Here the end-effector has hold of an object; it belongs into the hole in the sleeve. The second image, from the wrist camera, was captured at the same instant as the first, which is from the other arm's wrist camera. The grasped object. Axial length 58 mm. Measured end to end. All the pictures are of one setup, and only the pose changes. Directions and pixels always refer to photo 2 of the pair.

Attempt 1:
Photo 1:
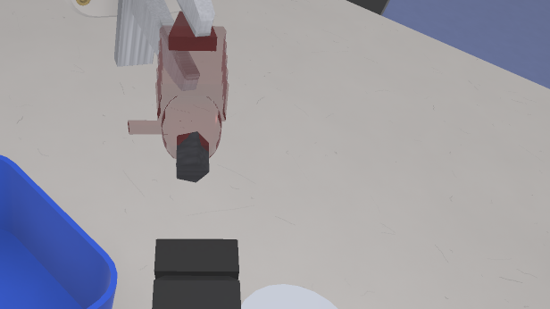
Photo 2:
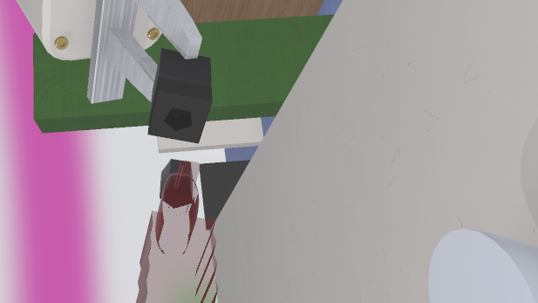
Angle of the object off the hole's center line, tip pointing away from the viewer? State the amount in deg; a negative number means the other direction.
0.0
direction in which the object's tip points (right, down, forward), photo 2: [0.04, -0.69, 0.72]
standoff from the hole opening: 21.2 mm

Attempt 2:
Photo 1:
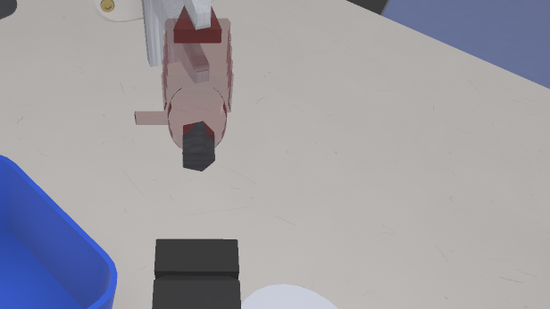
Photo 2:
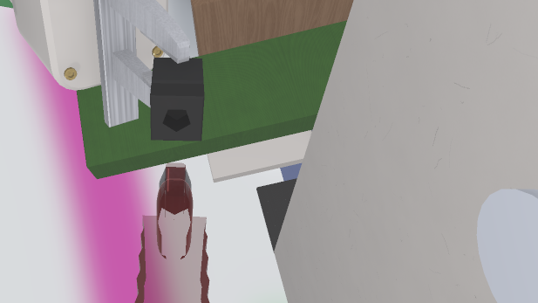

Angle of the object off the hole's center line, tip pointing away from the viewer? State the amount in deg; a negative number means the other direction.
0.0
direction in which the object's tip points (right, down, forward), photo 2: [0.02, -0.65, 0.76]
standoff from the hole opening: 24.4 mm
